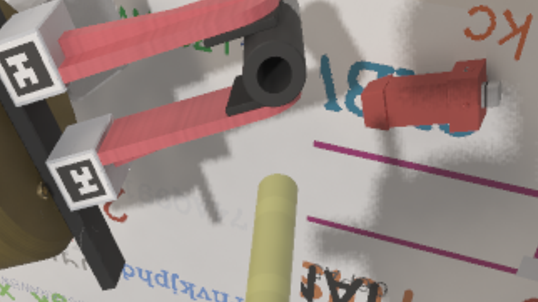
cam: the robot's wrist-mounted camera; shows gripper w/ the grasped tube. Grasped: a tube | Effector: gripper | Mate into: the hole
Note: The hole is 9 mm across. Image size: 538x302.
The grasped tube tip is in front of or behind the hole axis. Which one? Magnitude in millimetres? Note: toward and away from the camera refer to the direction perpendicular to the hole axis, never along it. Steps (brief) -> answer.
Tip at (277, 190), hole at (274, 75)
Gap along the axis ≈ 65.1 mm
Pushed straight in, it lands at (273, 60)
Its miss has a component of 14.7 px toward the viewer
Scale that way ≈ 4.21 px/mm
Offset = 14.7 / 4.21 = 3.5 mm
Answer: in front, 3.5 mm

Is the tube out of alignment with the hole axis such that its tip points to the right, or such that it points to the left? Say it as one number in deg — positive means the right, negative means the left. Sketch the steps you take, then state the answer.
Tip at (277, 190)
20 mm back along its center line: (270, 270)
If it were straight, that would be at (279, 249)
The difference has a component of 10.1 px to the left
At about 5.96 px/mm, that's 10.1 / 5.96 = 1.7 mm
Its rear end leans asin(1.7 / 20) = 5° that way, so its tip points to the right
Answer: 5

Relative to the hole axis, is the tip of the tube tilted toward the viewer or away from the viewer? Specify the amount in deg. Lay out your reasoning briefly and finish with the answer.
Tip at (277, 190)
20 mm back along its center line: (270, 270)
If it were straight, that would be at (279, 249)
The difference has a component of 21.7 px away from the viewer
At about 5.1 px/mm, that's 21.7 / 5.1 = 4.3 mm
Its rear end leans asin(4.3 / 20) = 12° that way, so its tip points toward the viewer
Answer: toward, 12°
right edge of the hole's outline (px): (292, 73)
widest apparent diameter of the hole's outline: 38 px
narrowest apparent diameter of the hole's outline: 35 px
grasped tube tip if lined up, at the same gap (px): (278, 207)
